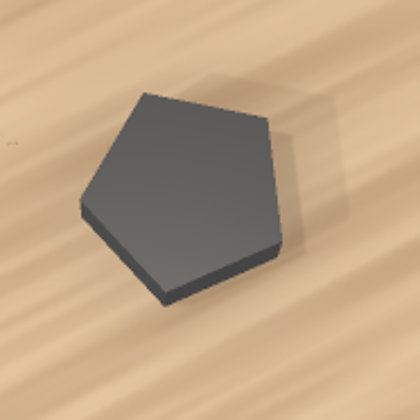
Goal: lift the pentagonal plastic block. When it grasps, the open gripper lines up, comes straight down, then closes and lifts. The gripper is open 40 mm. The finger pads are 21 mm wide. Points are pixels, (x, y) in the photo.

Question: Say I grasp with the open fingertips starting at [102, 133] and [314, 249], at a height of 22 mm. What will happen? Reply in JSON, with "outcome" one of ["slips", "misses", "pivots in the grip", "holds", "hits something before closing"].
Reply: {"outcome": "misses"}
